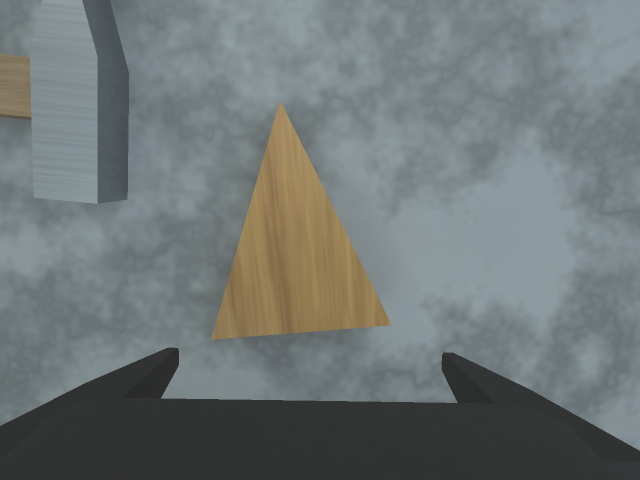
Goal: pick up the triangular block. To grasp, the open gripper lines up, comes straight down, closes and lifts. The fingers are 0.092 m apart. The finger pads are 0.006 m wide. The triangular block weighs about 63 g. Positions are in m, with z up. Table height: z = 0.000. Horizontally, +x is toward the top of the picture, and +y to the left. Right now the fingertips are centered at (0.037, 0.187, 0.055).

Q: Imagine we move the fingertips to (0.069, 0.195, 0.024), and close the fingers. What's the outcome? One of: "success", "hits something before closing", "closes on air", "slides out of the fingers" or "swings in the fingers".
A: success

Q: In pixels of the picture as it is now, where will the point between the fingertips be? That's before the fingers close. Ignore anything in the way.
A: (291, 249)
